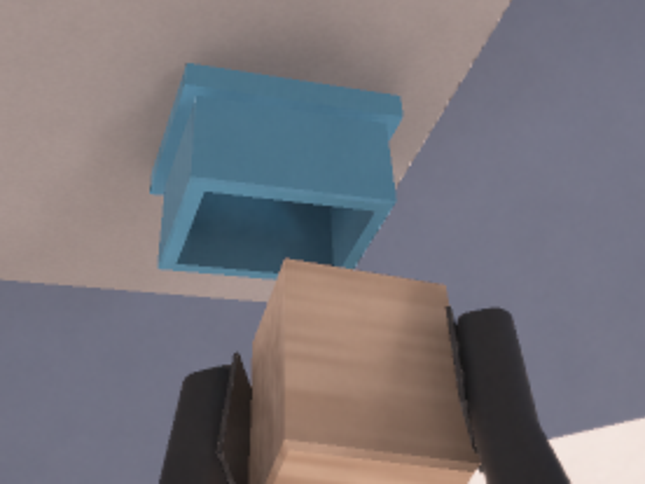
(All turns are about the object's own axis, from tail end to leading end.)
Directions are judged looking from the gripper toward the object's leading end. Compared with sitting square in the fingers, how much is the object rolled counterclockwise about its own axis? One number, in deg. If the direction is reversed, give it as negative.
-32
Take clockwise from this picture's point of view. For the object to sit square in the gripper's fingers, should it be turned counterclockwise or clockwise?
counterclockwise
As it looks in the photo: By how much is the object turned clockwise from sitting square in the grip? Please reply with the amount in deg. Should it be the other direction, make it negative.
32
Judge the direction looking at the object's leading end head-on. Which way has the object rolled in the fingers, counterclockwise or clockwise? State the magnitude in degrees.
32° counterclockwise
